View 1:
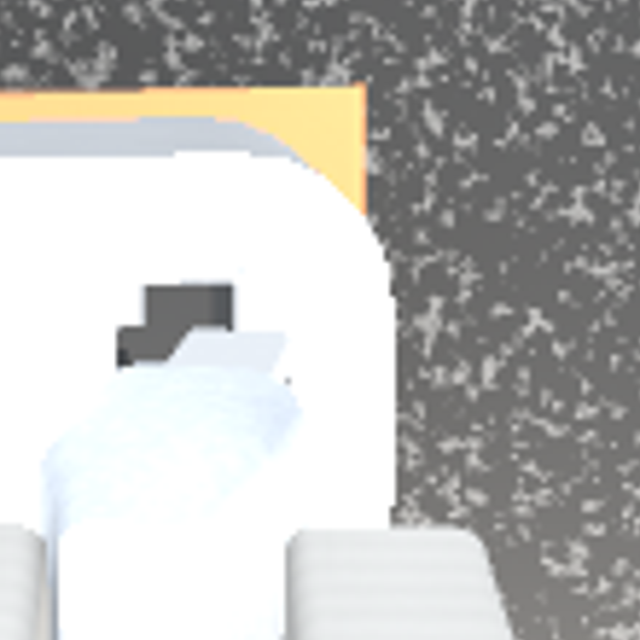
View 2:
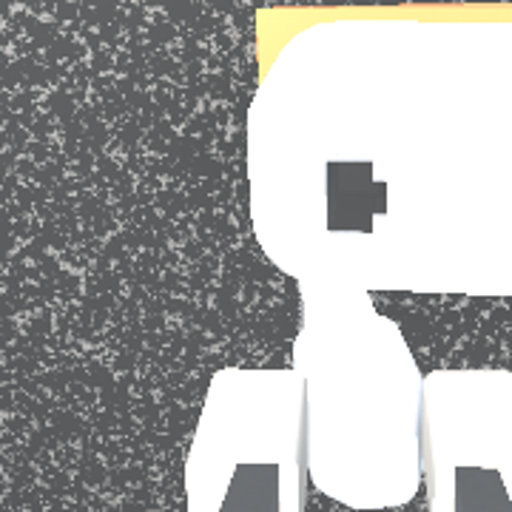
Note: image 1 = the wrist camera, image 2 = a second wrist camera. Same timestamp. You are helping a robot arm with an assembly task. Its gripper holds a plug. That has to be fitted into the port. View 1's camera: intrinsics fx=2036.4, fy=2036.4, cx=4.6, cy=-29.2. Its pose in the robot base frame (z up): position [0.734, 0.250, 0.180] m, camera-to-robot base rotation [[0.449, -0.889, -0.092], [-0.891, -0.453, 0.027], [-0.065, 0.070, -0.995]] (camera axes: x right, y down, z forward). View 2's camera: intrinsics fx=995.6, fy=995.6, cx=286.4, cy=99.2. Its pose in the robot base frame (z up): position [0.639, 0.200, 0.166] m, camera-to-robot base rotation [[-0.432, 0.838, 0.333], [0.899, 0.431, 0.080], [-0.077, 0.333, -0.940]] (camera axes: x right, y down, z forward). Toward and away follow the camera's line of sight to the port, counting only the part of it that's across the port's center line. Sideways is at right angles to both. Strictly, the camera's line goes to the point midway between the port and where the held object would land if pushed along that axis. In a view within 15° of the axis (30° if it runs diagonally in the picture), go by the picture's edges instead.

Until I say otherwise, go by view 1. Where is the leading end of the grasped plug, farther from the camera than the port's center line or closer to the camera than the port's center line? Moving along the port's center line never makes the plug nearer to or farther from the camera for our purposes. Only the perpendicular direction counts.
Closer
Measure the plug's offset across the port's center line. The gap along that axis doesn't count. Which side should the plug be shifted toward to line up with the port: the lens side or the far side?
the far side
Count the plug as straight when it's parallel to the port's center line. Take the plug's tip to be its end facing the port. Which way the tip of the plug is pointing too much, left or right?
It points too much to the right.
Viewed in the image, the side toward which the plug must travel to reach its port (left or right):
Left
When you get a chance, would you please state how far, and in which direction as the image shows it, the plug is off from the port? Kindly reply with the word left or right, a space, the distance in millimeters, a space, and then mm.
right 1.6 mm
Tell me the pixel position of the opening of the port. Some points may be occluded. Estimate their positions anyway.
(190, 361)
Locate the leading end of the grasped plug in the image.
(244, 418)
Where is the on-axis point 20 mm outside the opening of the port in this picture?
(226, 436)
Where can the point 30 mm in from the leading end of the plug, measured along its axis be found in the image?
(144, 596)
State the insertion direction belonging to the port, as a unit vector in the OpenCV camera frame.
[-0.03, -0.07, 1.00]
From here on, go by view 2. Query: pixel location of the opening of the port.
(349, 196)
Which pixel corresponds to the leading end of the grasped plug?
(324, 309)
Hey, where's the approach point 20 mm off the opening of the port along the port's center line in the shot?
(332, 257)
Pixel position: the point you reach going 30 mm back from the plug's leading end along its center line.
(375, 454)
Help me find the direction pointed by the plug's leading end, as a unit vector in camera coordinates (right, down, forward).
[-0.14, -0.31, 0.94]
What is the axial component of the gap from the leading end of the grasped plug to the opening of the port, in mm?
27.8 mm
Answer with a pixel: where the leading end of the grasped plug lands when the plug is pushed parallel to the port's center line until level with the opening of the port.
(349, 217)
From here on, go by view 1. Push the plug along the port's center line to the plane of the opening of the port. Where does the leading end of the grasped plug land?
(191, 316)
